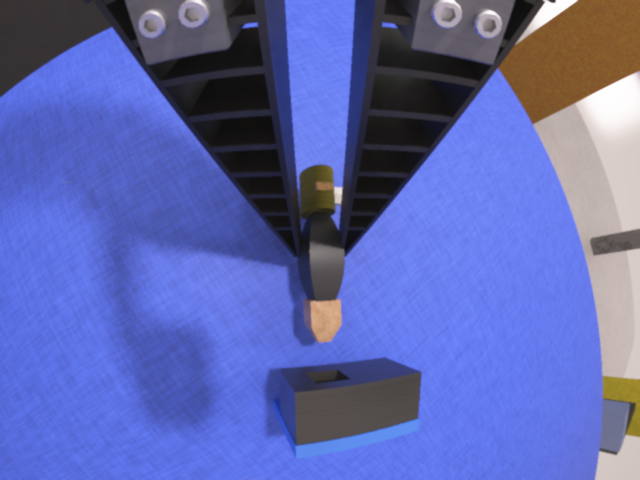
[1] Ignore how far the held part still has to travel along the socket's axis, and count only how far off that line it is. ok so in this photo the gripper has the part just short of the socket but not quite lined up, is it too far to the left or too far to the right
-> too far to the left
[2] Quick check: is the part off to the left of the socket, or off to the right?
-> It's off to the left.
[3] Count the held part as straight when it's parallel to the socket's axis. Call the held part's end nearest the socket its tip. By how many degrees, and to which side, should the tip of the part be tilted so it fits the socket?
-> 2° to the left
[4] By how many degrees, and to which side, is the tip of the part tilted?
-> 2° to the right
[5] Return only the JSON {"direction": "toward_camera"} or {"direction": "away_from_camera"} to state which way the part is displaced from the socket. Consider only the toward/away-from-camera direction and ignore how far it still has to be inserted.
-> {"direction": "away_from_camera"}
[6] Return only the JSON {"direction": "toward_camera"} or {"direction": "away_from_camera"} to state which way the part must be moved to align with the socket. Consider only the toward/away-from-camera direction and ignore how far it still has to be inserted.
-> {"direction": "toward_camera"}
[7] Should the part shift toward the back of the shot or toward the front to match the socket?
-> Toward the front
